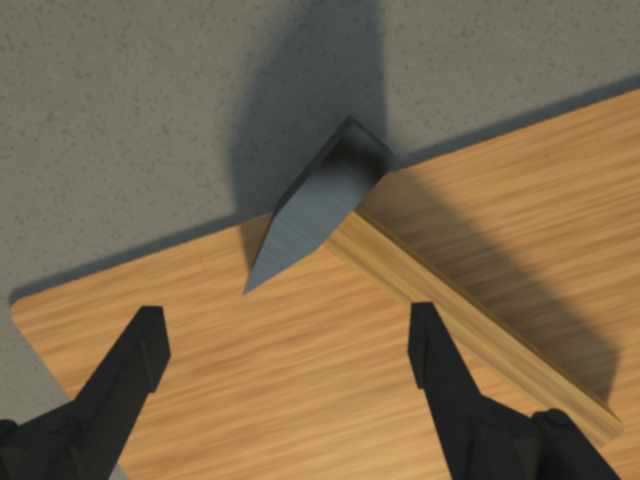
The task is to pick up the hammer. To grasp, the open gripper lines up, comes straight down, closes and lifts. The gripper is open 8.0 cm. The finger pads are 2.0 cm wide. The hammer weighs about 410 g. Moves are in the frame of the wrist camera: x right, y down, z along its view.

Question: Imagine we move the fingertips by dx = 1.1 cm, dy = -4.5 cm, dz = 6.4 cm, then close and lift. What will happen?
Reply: It's held firmly, and lifts cleanly.
